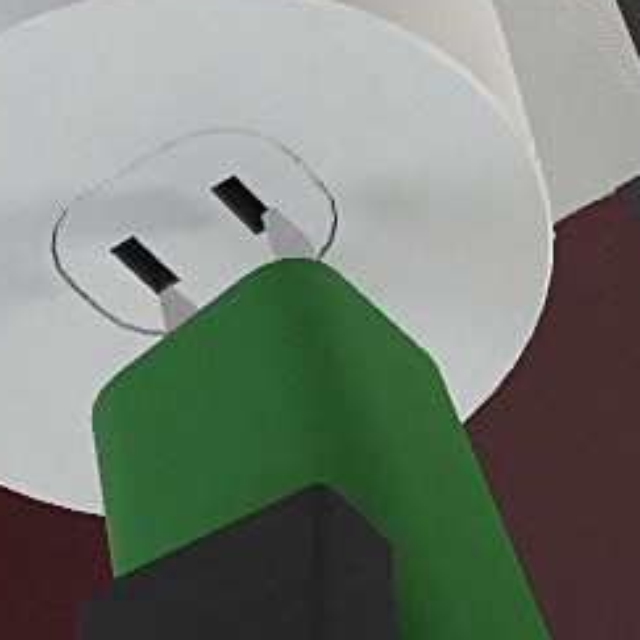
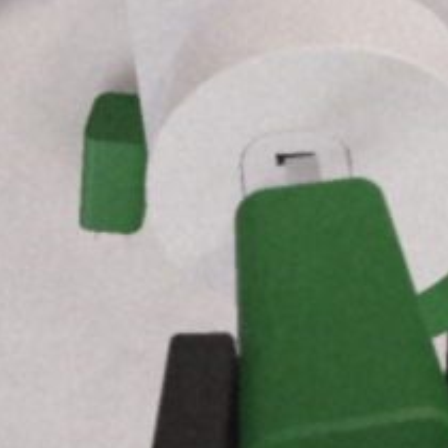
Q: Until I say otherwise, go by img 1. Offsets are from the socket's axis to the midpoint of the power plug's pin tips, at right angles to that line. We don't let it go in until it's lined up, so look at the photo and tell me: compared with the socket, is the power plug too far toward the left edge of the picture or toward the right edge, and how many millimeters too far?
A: Toward the right edge, 3.9 mm
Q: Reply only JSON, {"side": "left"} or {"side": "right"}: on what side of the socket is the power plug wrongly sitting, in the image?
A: {"side": "right"}
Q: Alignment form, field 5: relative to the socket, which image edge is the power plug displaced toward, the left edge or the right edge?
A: Right edge
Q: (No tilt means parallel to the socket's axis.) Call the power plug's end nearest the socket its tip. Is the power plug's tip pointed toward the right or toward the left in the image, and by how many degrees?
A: Toward the left, 10.9°
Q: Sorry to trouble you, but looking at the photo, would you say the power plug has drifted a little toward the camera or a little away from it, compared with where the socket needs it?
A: toward
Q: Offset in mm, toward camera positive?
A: 1.3 mm
